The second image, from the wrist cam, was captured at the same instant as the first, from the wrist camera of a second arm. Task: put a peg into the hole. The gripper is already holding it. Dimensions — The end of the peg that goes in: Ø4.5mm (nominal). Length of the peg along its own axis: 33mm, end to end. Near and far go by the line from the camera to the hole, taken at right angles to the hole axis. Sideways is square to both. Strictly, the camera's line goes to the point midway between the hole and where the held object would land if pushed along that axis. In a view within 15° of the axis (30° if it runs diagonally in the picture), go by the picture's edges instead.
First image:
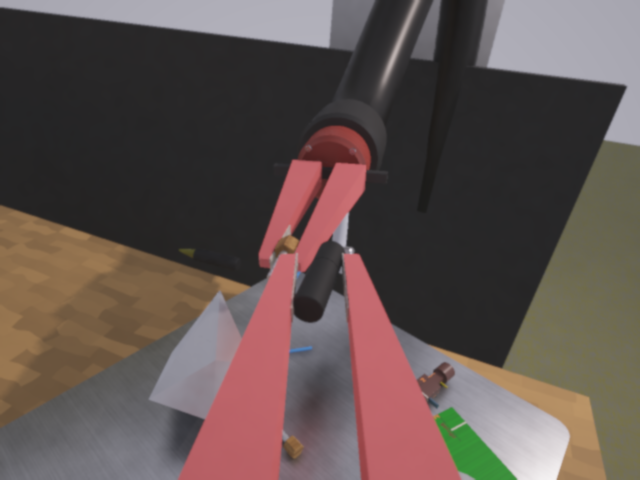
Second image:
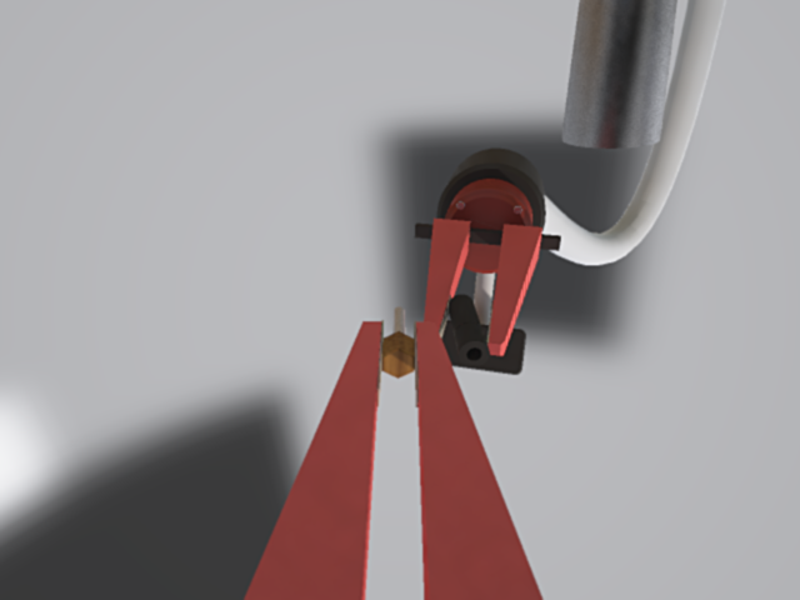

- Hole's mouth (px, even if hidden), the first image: [331, 252]
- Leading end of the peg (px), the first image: [271, 278]
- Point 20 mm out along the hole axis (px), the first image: [341, 231]
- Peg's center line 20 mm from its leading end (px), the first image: [283, 256]
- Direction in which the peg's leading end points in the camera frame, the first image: [-0.22, 0.51, -0.83]
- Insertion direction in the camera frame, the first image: [-0.25, 0.48, -0.84]
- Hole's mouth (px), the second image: [474, 354]
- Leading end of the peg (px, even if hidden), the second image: [399, 311]
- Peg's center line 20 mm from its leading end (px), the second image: [398, 341]
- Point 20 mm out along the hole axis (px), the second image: [483, 385]
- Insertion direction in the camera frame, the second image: [-0.02, -0.46, 0.89]
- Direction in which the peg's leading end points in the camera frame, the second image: [0.01, -0.49, 0.87]
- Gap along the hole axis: 0.2 mm
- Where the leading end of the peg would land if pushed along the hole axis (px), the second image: [399, 311]
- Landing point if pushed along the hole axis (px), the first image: [270, 278]
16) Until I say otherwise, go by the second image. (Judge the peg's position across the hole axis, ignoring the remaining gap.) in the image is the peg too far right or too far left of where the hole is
too far left
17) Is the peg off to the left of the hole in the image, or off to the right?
It's off to the left.
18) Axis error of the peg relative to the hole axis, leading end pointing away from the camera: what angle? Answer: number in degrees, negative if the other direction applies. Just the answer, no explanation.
-1
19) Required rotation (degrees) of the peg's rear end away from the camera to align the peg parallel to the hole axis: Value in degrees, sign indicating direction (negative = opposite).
-1
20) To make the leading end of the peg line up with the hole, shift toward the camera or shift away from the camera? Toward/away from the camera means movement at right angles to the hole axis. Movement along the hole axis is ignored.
Away
